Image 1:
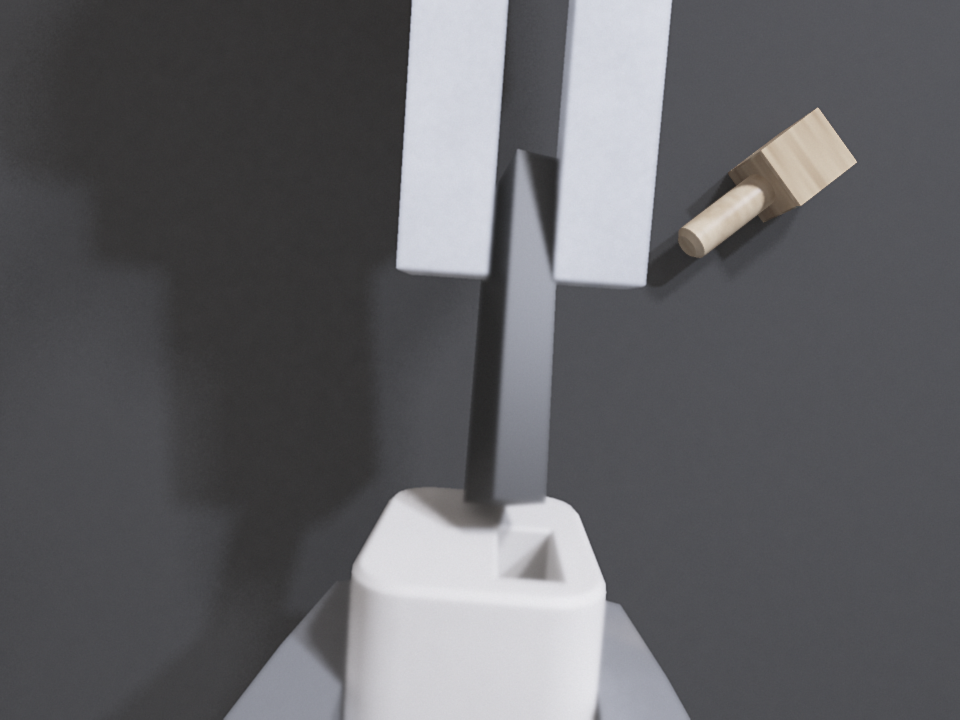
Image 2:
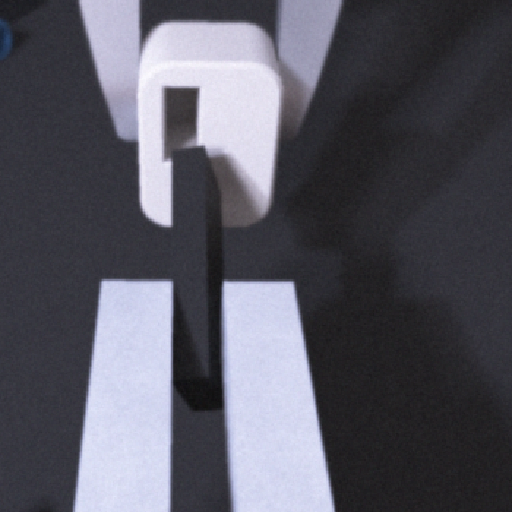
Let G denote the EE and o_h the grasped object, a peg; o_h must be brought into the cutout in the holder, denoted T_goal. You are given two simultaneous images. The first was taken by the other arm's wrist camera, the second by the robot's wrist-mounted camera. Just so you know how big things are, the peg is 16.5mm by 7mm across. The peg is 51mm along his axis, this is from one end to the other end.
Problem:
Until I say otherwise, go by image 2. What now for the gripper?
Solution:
Tilt the peg's rear end 20° to the near side, pivoting on its leading end. Turn it 16° clockwise, as seen from its rear end. Shift the peg 3.1 mm left and 8.9 mm to the near side. Then guide it straight in.
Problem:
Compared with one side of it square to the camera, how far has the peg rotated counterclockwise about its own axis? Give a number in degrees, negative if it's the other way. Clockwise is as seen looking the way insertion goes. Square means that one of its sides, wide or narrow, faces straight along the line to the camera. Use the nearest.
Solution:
13
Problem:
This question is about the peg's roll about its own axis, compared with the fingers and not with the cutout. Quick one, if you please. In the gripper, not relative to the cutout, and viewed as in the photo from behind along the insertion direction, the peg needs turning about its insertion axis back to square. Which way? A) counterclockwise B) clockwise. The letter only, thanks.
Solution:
B
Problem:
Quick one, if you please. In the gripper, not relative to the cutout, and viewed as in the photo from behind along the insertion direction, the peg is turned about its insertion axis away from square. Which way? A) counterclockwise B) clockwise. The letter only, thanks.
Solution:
A
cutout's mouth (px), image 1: (526, 550)
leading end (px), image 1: (501, 502)
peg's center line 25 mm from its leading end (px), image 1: (511, 334)
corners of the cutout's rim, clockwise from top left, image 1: (497, 525), (549, 529), (561, 581), (497, 576)
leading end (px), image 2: (197, 172)
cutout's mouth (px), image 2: (181, 127)
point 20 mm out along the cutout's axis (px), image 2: (182, 178)
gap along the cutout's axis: 3.2 mm
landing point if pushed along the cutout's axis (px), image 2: (197, 165)
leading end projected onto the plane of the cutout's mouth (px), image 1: (499, 525)
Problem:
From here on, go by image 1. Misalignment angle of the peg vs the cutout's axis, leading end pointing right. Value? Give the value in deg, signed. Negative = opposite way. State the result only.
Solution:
1
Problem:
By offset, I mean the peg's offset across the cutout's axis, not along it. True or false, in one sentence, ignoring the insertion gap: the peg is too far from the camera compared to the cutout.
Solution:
True, it is too far from the camera.
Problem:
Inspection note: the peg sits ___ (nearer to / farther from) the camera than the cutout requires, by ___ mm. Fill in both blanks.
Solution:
Farther from, 8.6 mm
